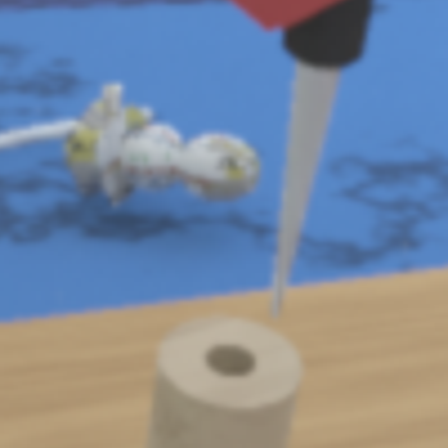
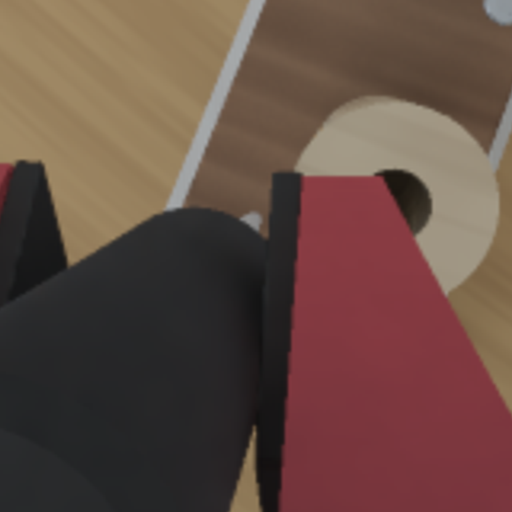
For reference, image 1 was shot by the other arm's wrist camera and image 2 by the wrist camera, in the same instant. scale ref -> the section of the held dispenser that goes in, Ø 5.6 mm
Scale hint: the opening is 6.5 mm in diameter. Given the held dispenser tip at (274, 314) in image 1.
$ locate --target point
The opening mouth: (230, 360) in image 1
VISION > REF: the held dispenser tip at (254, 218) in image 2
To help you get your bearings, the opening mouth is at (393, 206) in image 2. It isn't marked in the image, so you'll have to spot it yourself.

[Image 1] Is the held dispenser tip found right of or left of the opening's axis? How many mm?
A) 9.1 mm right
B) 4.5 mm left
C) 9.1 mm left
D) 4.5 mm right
D
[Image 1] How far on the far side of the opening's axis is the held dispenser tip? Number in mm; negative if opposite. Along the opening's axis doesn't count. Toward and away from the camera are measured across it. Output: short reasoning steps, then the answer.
Tip at (274, 314), opening at (230, 360)
Gap along the axis ≈ 0.1 mm
Pushed straight in, it lands at (274, 315)
Its miss has a component of 51.8 px away from the camera
Scale that way ≈ 4.76 px/mm
Offset = 51.8 / 4.76 = 10.9 mm
Final answer: 10.9
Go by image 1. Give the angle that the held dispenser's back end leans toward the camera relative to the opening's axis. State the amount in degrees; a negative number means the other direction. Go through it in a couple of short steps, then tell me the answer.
Tip at (274, 314)
30 mm back along its center line: (310, 113)
If it were straight, that would be at (310, 113)
The difference has a component of 0.0 px away from the camera
At about 3.98 px/mm, that's 0.0 / 3.98 = 0.0 mm
Its back end leans asin(0.0 / 30) = 0° that way
Final answer: 0
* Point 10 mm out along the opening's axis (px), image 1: (241, 294)
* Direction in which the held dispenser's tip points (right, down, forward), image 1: [-0.13, 0.86, 0.50]
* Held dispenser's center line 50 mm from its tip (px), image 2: (165, 335)
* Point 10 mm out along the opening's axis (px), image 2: (398, 218)
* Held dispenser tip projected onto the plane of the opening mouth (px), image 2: (254, 218)
